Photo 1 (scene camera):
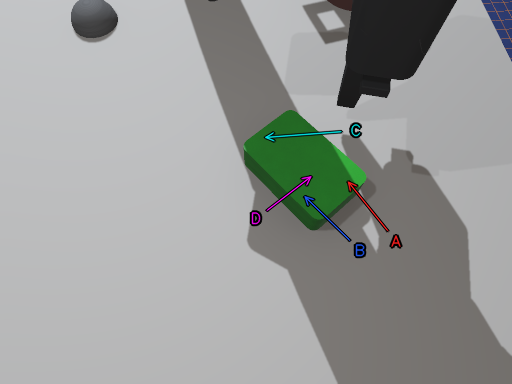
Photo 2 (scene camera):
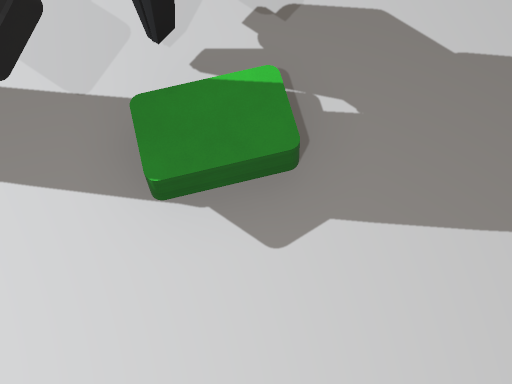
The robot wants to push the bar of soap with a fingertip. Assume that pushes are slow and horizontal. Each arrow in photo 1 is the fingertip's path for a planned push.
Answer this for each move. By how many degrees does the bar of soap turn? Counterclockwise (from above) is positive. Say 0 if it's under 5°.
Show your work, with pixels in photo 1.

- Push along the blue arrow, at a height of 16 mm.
Center of mass: (301, 168)
Path: (349, 240) to (305, 196)
Looking along the push, its line passes 16 mm left of the center of mass.
Pushing on the left turns it clockwise.
Answer: -15
